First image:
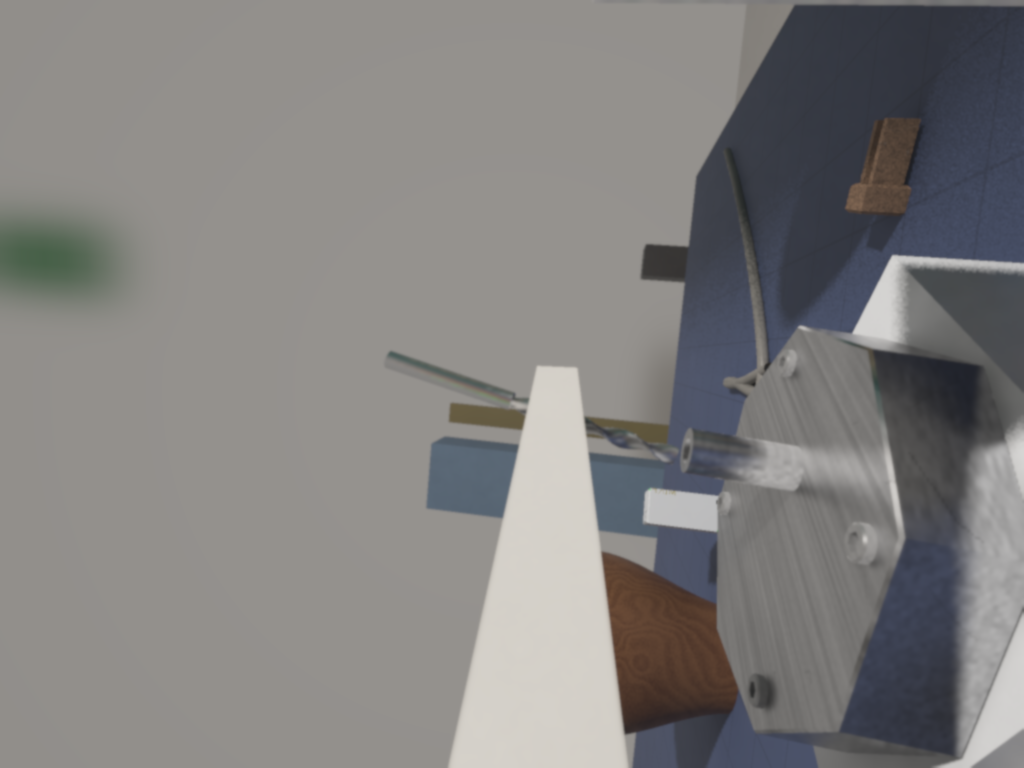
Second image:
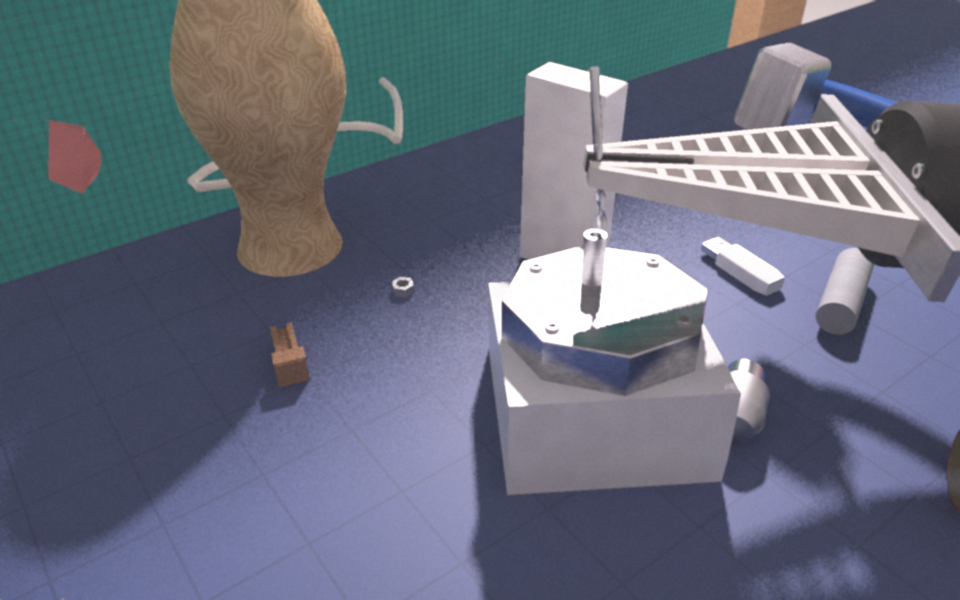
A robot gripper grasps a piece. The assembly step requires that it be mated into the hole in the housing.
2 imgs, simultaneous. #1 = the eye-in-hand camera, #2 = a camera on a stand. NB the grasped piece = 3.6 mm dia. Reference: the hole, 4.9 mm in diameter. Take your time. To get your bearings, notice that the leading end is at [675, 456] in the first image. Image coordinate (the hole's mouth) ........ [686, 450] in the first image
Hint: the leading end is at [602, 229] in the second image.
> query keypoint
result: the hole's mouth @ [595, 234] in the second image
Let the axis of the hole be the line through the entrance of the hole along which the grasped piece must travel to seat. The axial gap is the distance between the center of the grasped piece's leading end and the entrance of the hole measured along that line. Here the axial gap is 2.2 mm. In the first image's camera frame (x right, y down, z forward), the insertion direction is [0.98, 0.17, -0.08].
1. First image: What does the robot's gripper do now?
Tilt the piece's back end 9 degrees toward the bottom of the picture, pivoting on its leading end. Shift the piece 1.6 mm toward the top of the picture and 1.8 mm to the far side. Then slide it straight in.
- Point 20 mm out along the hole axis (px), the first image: [582, 432]
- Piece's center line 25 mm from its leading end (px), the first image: [549, 413]
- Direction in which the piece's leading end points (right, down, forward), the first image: [0.94, 0.32, -0.09]
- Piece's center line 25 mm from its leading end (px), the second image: [598, 163]
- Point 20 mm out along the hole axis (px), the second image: [599, 185]
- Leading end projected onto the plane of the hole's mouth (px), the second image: [601, 234]
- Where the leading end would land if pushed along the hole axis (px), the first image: [687, 458]

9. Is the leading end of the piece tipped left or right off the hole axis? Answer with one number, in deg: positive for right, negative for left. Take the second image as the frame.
+7
